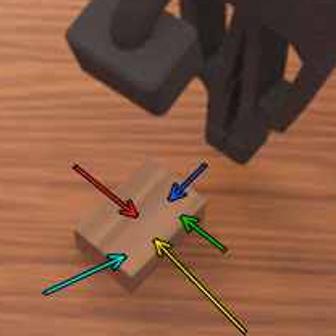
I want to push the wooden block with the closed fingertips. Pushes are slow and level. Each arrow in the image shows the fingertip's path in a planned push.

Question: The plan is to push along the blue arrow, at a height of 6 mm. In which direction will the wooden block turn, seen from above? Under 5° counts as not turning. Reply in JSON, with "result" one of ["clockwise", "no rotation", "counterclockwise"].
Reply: {"result": "no rotation"}
